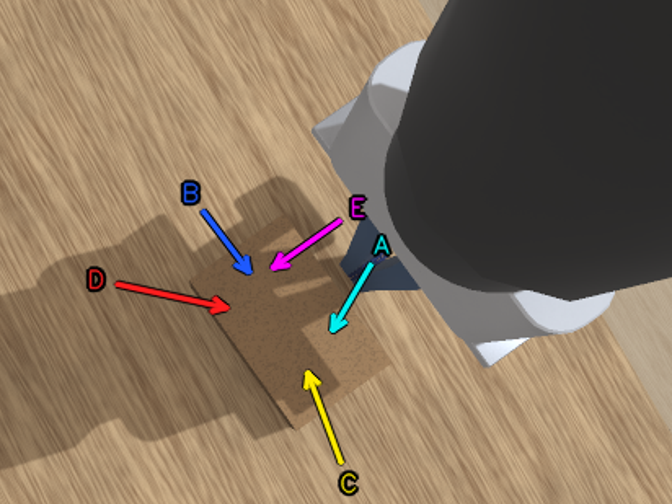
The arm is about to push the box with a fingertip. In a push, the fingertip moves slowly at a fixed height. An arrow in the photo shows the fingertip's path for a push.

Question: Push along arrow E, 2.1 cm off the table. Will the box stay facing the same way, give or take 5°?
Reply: No.

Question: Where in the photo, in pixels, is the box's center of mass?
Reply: (286, 323)

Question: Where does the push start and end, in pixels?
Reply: From (339, 221) to (273, 267)
